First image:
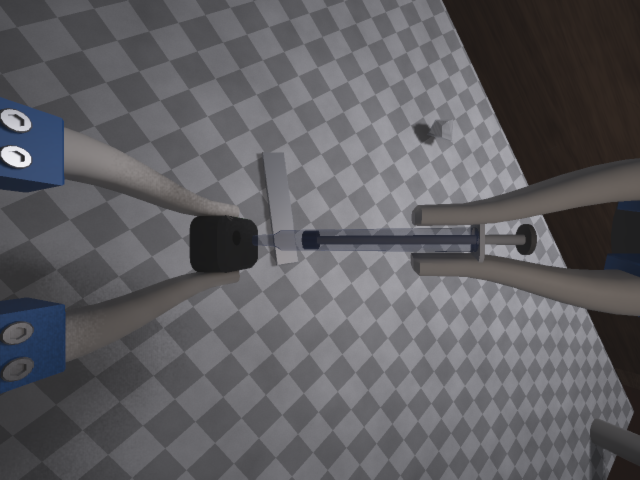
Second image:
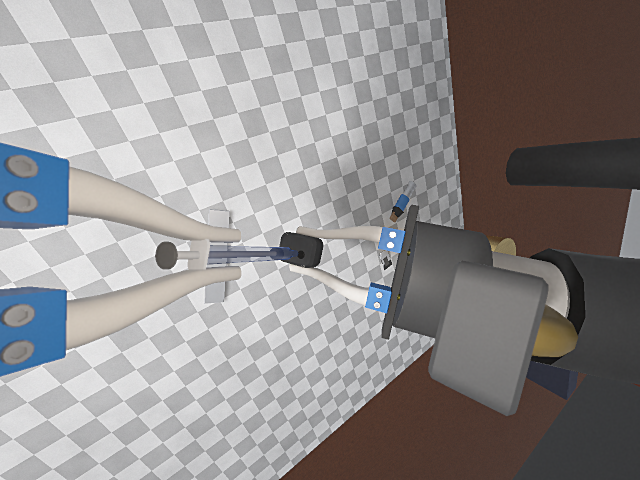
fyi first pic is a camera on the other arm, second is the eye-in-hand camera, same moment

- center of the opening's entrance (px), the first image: (236, 237)
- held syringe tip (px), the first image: (254, 240)
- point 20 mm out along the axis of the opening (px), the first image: (276, 237)
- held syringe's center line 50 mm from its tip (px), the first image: (365, 240)
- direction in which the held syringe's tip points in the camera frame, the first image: [-0.97, 0.00, 0.25]
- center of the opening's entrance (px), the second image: (301, 254)
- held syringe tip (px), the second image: (295, 253)
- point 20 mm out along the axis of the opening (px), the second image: (288, 255)
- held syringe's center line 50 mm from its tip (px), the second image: (255, 254)
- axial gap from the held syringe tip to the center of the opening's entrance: 9.0 mm
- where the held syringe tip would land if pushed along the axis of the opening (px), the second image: (301, 253)
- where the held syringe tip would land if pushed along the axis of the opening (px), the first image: (236, 240)

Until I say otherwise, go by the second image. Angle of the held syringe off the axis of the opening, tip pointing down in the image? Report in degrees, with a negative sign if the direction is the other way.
0

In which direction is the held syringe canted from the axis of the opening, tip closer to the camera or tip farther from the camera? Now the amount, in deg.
farther, 1°

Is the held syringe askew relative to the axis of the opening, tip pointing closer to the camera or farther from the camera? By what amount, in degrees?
farther, 1°

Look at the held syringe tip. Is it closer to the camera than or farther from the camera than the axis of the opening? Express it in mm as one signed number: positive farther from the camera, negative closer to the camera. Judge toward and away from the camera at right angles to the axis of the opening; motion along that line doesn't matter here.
-0.3
